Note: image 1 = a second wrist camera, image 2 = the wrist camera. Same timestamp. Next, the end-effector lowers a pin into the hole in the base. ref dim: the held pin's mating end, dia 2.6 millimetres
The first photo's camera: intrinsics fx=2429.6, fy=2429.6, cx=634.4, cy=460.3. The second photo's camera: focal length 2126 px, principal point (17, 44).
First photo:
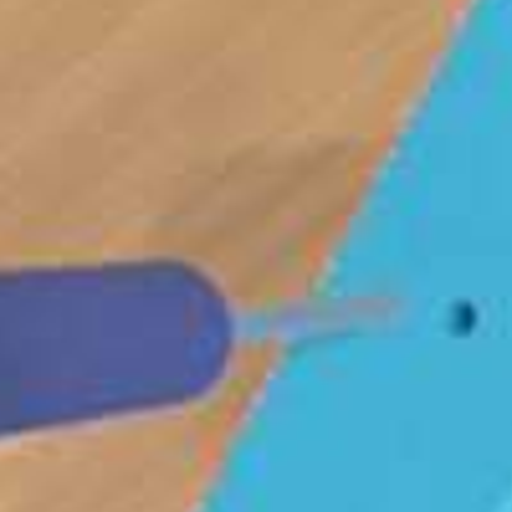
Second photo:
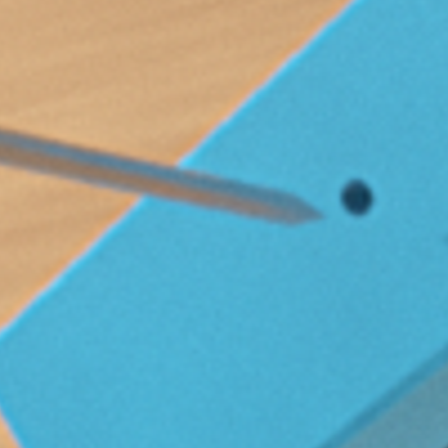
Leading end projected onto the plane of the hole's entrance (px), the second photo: (363, 212)
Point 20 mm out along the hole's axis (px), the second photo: (217, 213)
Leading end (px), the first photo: (406, 302)
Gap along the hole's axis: 0.62 cm
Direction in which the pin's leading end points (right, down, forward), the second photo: [0.74, 0.20, 0.64]
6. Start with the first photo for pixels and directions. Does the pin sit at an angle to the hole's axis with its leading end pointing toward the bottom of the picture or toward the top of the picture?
Up
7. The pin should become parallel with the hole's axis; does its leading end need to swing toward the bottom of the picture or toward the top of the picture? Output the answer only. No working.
Down
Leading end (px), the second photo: (323, 217)
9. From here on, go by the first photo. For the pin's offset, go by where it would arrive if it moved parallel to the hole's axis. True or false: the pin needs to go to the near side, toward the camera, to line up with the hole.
True
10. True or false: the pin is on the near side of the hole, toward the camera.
False
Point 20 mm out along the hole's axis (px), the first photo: (309, 297)
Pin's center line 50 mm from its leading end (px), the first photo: (97, 340)
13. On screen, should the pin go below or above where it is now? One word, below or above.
below
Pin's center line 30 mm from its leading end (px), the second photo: (34, 153)
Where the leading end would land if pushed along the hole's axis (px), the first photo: (450, 308)
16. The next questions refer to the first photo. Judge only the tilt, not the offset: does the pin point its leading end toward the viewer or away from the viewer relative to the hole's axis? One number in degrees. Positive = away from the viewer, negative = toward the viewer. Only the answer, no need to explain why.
14.3
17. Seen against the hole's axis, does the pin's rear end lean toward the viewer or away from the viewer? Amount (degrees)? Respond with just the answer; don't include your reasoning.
Toward, 14.3°
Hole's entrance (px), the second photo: (356, 197)
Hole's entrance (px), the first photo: (460, 318)
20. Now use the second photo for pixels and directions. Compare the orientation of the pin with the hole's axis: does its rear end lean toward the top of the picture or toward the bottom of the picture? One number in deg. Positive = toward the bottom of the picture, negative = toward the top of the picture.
-12.7
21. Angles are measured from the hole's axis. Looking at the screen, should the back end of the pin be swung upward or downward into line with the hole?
downward
